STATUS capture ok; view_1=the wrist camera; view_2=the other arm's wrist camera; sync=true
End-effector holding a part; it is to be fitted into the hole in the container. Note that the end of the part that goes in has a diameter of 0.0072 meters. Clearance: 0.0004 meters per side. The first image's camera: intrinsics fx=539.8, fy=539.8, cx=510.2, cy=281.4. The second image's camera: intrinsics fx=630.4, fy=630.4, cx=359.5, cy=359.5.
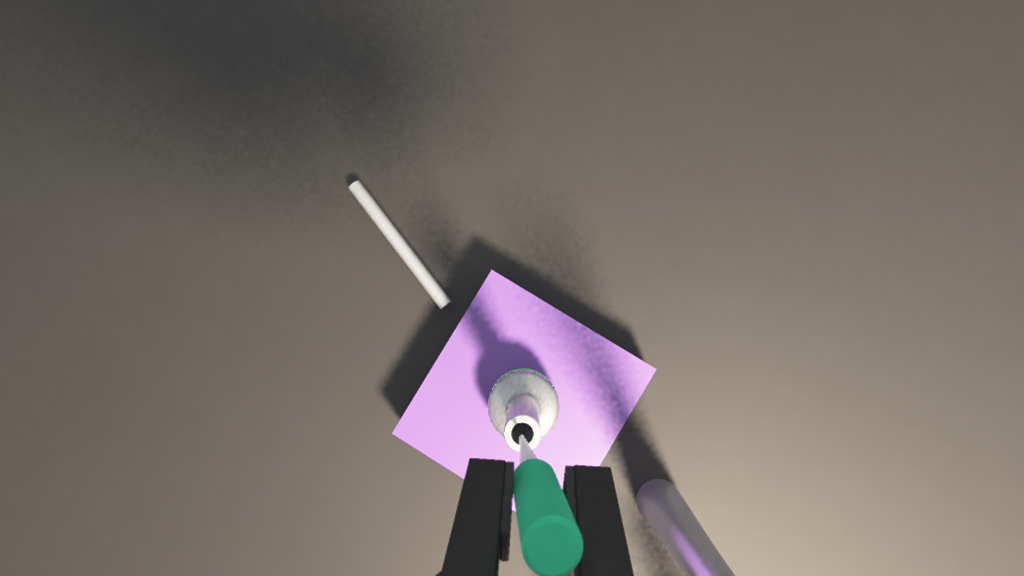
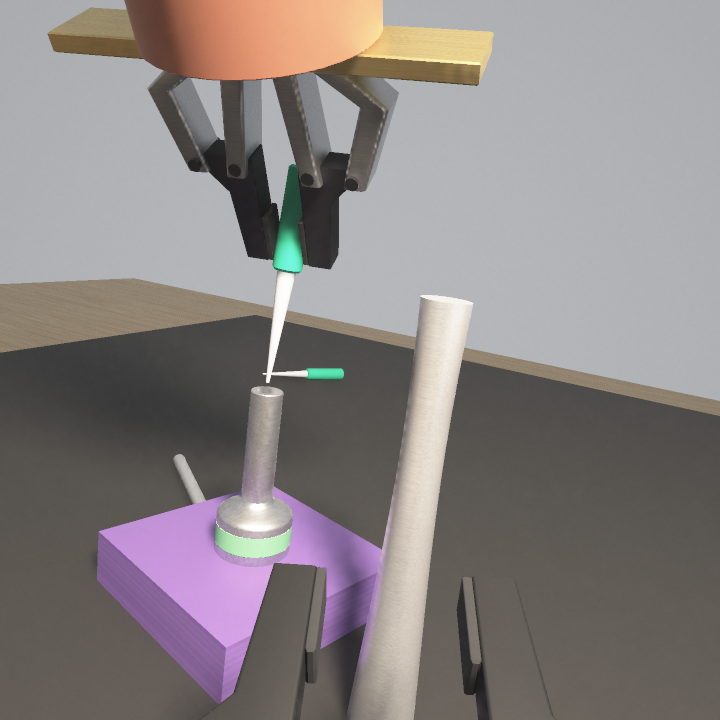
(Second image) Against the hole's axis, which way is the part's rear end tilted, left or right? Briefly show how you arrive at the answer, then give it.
Tip at (267, 382)
50 mm back along its center line: (288, 258)
If it were straight, that would be at (279, 256)
The difference has a component of 9.1 px right
At about 2.65 px/mm, that's 9.1 / 2.65 = 3.4 mm
Its rear end leans asin(3.4 / 50) = 4° that way, so its tip points left
=> Right
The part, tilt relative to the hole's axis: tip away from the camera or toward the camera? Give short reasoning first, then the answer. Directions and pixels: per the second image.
If it were straight, the part would be seen about 74° from end-on
It's seen about 72° from end-on
Its rear end leans 74 - 72 = 2° toward the camera, so its tip points away from the camera
=> Away
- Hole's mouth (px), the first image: (522, 433)
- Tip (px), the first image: (521, 436)
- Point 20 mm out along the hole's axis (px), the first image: (521, 448)
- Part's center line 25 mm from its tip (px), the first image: (527, 457)
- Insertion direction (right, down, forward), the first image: [0.03, 0.06, 1.00]
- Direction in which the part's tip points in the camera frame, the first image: [-0.05, 0.04, 1.00]
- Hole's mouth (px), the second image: (267, 390)
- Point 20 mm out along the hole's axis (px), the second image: (272, 342)
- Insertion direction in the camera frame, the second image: [-0.13, 0.97, 0.22]
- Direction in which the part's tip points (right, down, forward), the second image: [-0.20, 0.95, 0.25]
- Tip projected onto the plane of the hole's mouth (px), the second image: (266, 390)
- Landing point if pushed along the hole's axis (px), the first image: (521, 434)
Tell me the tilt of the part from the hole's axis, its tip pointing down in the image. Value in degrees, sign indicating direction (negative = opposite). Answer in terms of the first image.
-1
